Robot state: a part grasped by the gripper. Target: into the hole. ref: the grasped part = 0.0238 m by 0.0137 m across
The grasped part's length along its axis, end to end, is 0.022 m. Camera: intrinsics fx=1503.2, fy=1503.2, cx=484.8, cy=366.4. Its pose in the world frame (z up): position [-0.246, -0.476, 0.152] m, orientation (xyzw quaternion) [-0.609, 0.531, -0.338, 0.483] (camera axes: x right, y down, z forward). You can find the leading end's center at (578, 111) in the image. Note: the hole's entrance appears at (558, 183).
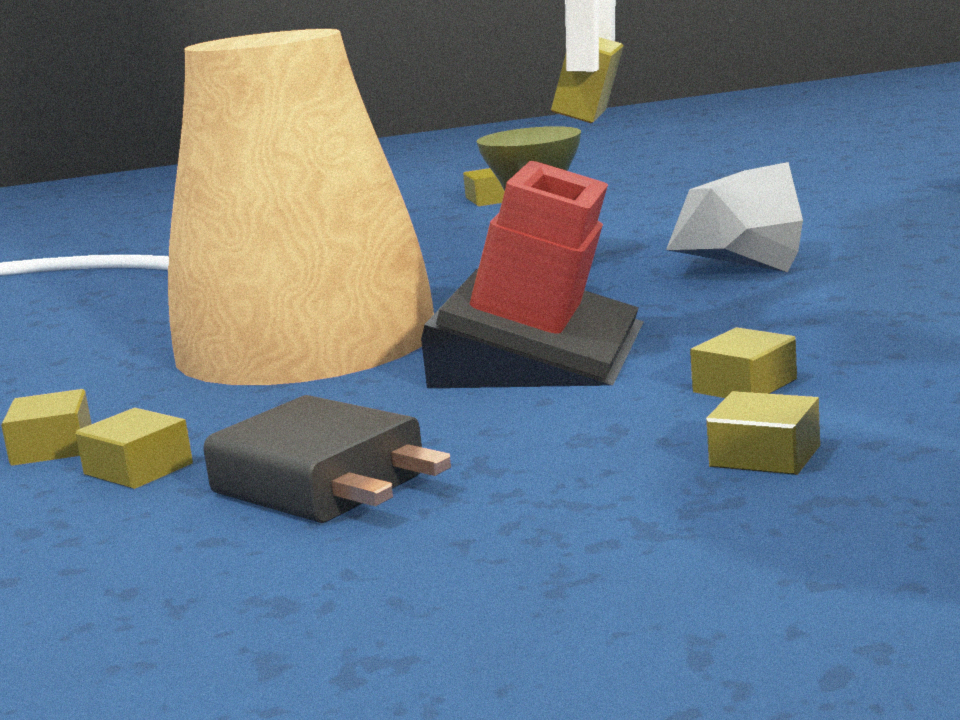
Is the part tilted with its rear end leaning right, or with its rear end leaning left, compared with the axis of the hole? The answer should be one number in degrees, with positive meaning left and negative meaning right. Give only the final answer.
0
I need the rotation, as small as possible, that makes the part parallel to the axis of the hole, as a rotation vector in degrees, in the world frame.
[0, 0, 0]
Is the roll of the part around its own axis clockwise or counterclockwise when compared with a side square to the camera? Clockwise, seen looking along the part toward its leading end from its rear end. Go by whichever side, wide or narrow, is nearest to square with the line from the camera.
Clockwise
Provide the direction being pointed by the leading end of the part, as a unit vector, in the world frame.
[0.01, 0.34, -0.94]
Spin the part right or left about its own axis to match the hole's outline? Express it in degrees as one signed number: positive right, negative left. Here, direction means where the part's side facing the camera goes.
0
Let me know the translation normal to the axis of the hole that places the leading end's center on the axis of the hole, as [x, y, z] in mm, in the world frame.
[0.0, 0.0, 0.0]
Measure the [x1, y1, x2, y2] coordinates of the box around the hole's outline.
[528, 169, 587, 198]
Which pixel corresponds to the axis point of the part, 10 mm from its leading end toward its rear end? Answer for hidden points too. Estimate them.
(586, 81)
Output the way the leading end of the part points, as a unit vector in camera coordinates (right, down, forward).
[-0.24, 0.90, 0.38]
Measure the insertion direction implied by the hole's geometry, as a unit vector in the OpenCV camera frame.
[-0.24, 0.90, 0.37]
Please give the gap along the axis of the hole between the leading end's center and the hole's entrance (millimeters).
24.1
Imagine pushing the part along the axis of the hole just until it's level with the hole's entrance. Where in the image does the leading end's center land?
(559, 183)
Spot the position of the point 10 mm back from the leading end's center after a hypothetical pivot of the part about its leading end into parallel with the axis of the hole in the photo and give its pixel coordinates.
(586, 81)
